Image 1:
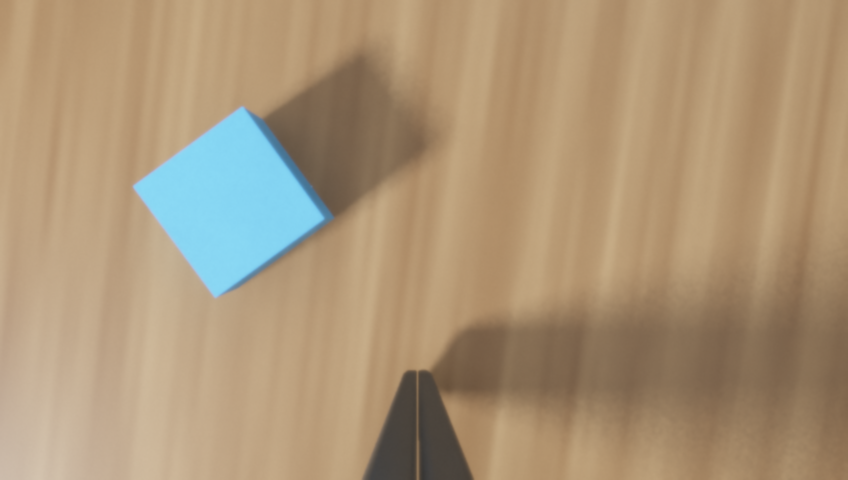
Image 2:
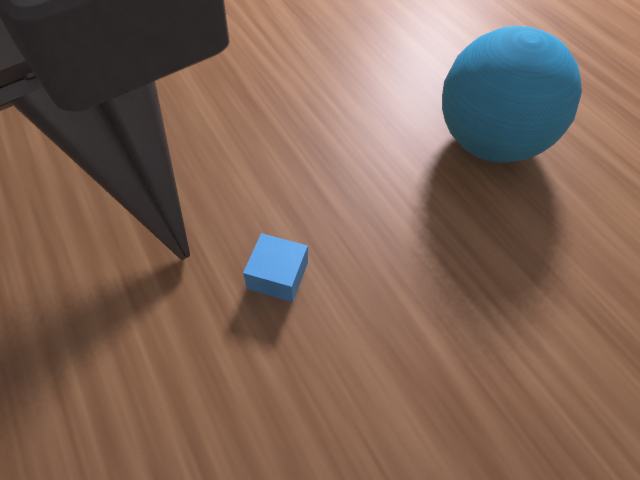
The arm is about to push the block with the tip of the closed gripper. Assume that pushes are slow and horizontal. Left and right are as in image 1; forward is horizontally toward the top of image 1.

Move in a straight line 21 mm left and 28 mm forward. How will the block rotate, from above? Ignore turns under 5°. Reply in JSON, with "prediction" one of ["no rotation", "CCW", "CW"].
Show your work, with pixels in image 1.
The push goes from [417, 382] to [295, 223].
In image 1, it goes mostly up.
The center of mass is at [239, 203]. Projected to the push's height, it's at [244, 203].
The push's line passes right of the center of mass.
Pushing up, right of the center of mass, turns it counterclockwise.
Answer: {"prediction": "CCW"}
